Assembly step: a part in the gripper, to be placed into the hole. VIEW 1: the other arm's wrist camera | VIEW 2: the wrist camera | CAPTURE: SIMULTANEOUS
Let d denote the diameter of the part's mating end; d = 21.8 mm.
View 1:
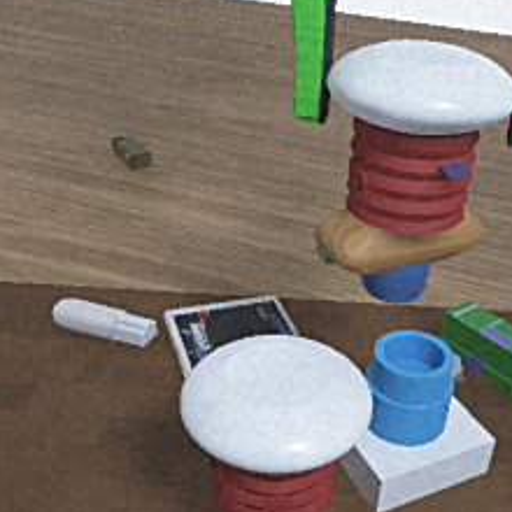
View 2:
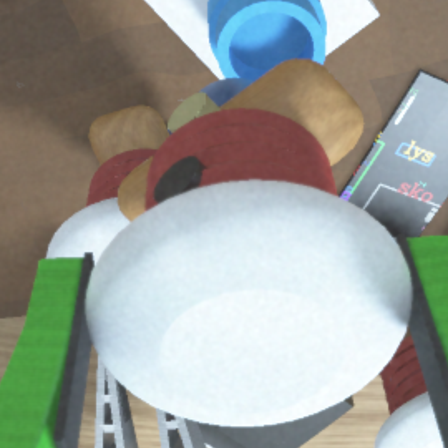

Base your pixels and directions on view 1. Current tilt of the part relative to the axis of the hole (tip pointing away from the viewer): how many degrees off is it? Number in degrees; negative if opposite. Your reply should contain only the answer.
0
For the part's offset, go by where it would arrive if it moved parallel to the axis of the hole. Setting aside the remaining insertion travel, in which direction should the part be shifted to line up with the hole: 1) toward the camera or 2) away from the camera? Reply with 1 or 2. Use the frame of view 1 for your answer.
2
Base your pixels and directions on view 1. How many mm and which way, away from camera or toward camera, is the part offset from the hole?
2 mm toward the camera.
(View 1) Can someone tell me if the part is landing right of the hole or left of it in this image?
It's landing left of it.
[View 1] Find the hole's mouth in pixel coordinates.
[414, 353]
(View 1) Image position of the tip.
[392, 287]
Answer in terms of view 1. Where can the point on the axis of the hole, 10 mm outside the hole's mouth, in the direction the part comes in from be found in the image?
[418, 330]
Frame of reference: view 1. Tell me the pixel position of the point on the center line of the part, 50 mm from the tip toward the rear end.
[413, 141]
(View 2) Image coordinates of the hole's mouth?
[271, 51]
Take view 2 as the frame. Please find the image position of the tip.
[233, 114]
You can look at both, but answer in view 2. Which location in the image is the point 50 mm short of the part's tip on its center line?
[245, 255]
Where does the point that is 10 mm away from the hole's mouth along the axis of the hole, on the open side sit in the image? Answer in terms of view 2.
[275, 69]
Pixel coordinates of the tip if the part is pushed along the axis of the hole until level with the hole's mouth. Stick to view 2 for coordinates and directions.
[229, 61]
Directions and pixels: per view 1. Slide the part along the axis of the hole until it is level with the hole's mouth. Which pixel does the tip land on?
[383, 352]
